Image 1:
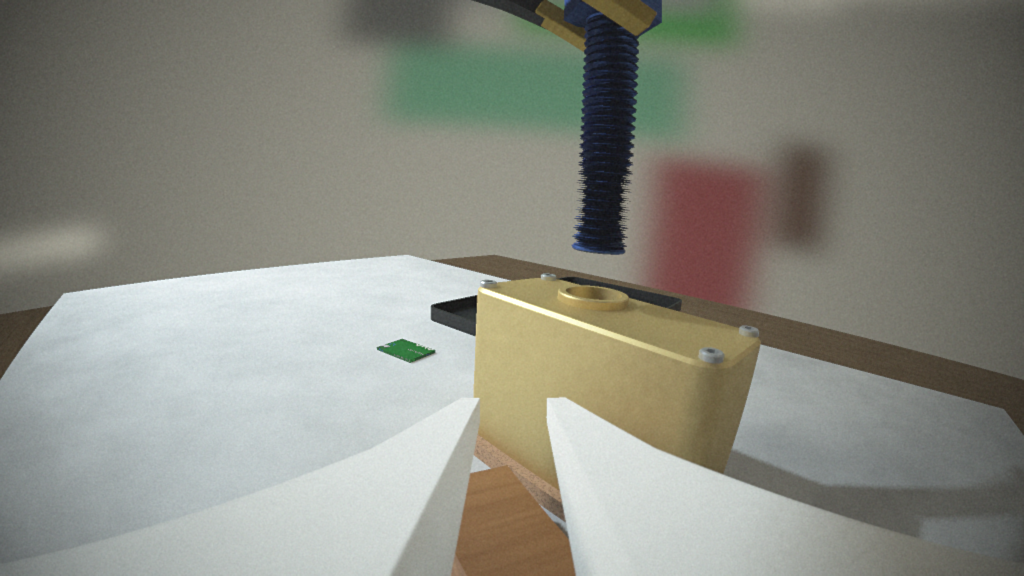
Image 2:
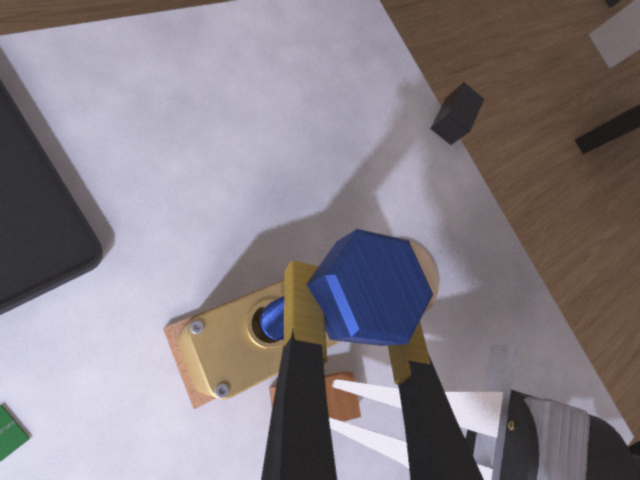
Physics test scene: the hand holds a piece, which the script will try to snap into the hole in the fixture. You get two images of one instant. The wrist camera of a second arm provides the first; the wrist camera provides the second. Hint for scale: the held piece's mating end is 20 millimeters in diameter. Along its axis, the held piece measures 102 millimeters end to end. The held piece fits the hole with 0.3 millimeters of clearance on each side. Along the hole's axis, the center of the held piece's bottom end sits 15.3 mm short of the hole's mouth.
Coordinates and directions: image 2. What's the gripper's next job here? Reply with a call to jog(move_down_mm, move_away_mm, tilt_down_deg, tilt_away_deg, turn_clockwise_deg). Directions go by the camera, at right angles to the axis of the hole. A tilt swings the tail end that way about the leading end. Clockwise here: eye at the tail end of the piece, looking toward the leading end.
jog(0.1, -0.1, 0, 0, 0)
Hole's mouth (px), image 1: [593, 292]
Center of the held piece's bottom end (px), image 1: [598, 250]
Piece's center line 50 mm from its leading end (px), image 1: [608, 110]
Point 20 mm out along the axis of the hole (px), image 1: [599, 237]
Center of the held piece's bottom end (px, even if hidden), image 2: [278, 320]
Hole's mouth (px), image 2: [270, 323]
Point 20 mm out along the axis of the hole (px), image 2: [281, 319]
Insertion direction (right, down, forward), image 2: [-0.38, 0.27, 0.88]
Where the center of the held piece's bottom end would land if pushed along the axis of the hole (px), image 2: [270, 323]
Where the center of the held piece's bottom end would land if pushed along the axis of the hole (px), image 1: [594, 292]
